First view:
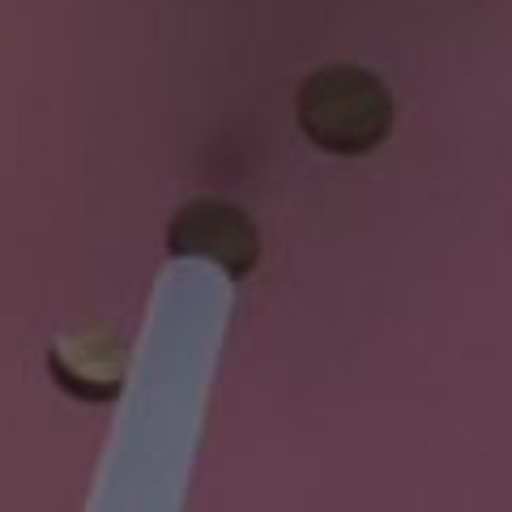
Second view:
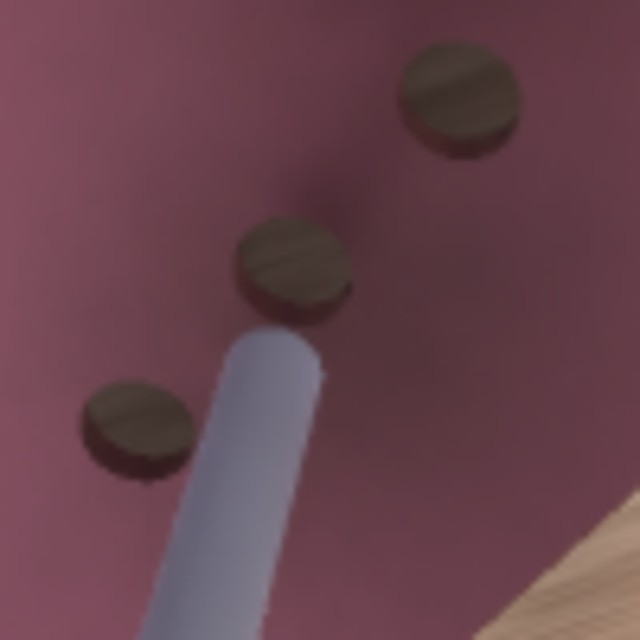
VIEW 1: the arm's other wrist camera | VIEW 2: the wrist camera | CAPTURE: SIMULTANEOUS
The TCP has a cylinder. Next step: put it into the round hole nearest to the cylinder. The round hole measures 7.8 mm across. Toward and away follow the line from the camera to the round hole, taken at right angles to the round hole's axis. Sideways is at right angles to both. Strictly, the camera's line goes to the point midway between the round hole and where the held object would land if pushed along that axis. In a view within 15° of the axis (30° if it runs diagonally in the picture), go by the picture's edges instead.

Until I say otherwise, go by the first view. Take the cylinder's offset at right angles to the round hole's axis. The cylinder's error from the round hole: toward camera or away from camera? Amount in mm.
Toward camera, 1.4 mm.
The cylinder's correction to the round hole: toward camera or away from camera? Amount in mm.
Away from camera, 1.4 mm.
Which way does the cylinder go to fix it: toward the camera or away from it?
Away from the camera, 1.4 mm.
